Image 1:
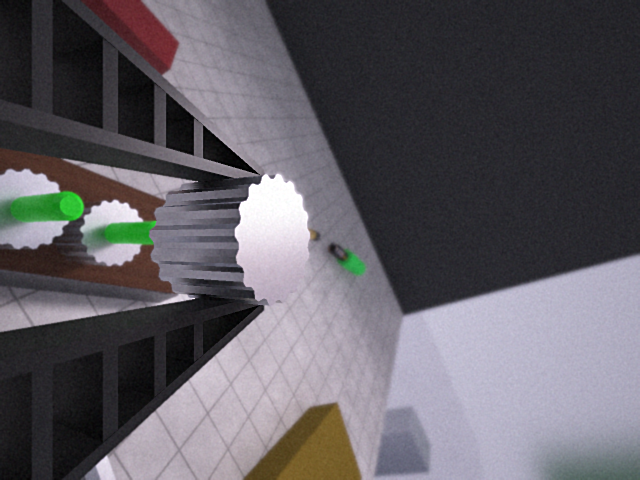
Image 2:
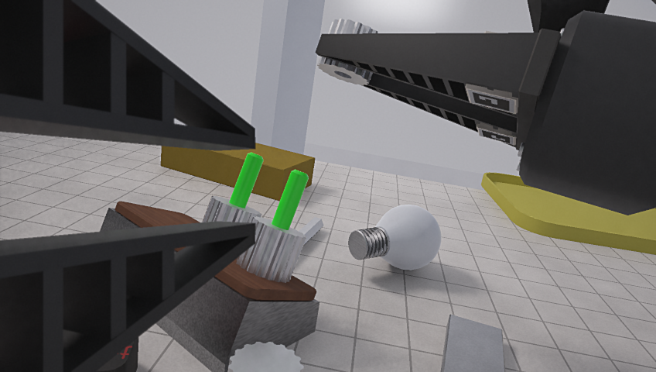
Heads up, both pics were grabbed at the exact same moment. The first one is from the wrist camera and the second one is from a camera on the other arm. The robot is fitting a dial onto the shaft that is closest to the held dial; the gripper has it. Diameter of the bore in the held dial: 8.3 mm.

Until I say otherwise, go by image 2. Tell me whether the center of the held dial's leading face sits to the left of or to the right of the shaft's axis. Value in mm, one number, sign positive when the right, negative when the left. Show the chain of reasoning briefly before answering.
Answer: Leading end at (343, 74), shaft at (301, 171)
Gap along the axis ≈ 46.7 mm
Pushed straight on, it lands at (305, 173)
Its miss has a component of 4.3 px to the right
Scale that way ≈ 2.3 px/mm
Offset = 4.3 / 2.3 = 1.9 mm
So: 1.9

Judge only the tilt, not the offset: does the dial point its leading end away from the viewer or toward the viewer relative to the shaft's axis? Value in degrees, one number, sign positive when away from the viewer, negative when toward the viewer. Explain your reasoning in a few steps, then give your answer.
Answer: Leading end at (343, 74)
20 mm back along its center line: (357, 32)
If it were straight, that would be at (359, 32)
The difference has a component of 0.1 px away from the viewer
At about 0.7 px/mm, that's 0.1 / 0.7 = 0.1 mm
Its rear end leans asin(0.1 / 20) = 0° that way
So: 0

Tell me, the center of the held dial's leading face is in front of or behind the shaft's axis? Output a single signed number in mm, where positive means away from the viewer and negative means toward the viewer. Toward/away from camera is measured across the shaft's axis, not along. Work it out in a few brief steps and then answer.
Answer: Image 2: leading end at (343, 74), shaft at (301, 171)
Image 1: leading end at (199, 240), shaft at (70, 206)
Let g be the gap along the axis, d the offset away from image 2's camera, and s the offset to the right in image 2
s ≈ 1.9 mm
In image 2 it looks 46.8 mm out along the axis: 1.0 g + 0.01 d = 46.8
In image 1 it looks 9.2 mm across the axis (down is positive): 0.96 d + 0.27 s = 9.2
Solving: g = 46.7 mm, d = 9.0 mm
So: 9.0
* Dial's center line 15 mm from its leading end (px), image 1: (256, 240)
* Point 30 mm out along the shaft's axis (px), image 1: (140, 200)
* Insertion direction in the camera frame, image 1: [-0.87, 0.00, 0.49]
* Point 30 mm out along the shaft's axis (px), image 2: (326, 105)
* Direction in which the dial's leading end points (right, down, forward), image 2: [-0.33, 0.94, 0.01]
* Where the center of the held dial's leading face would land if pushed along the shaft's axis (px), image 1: (79, 239)

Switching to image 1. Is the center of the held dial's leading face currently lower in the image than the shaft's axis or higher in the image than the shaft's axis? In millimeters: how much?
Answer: 9.1 mm lower

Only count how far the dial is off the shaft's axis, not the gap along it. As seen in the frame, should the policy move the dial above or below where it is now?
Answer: Above
